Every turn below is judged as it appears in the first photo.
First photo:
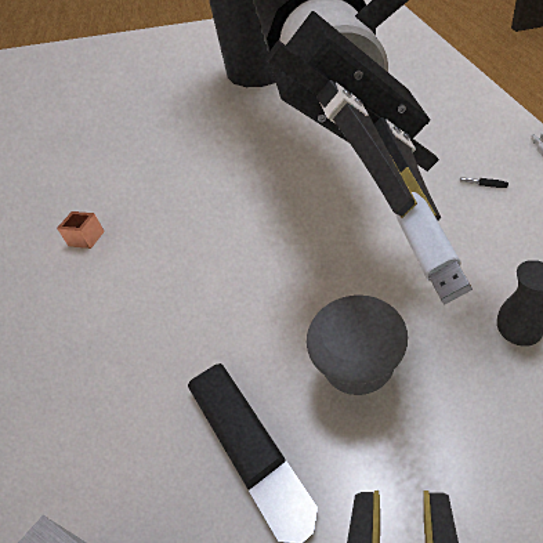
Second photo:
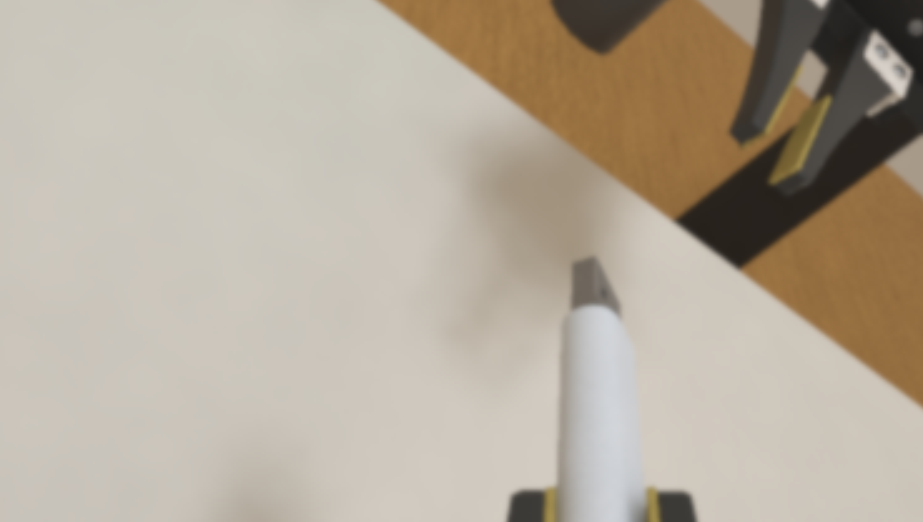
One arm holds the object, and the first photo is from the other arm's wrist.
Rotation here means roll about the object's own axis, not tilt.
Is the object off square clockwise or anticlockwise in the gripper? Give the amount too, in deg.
clockwise, 21°
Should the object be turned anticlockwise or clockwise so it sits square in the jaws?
anticlockwise
